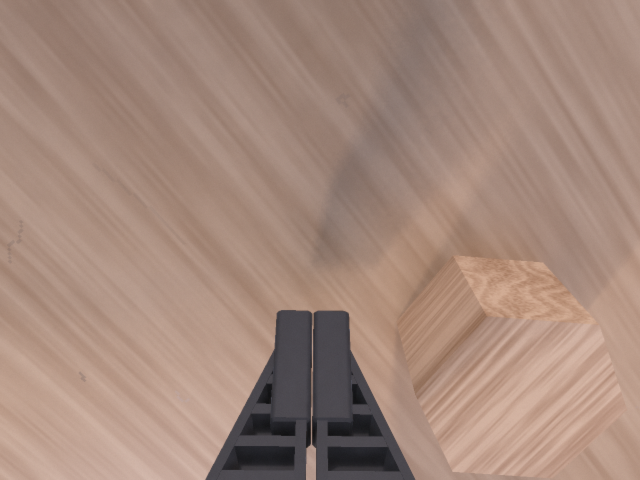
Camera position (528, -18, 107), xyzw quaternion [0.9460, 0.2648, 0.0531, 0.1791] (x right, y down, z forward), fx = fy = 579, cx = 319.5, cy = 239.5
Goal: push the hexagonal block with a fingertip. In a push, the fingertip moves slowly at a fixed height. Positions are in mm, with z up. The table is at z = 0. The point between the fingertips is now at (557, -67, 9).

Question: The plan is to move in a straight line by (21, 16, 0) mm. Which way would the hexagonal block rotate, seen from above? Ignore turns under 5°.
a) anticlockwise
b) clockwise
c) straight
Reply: b

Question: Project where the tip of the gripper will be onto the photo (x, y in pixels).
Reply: (447, 311)

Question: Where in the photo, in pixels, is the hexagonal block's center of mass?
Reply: (500, 361)

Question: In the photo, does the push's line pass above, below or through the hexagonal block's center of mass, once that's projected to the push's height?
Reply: Above it

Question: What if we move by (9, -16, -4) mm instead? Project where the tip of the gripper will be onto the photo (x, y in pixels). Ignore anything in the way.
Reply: (311, 391)
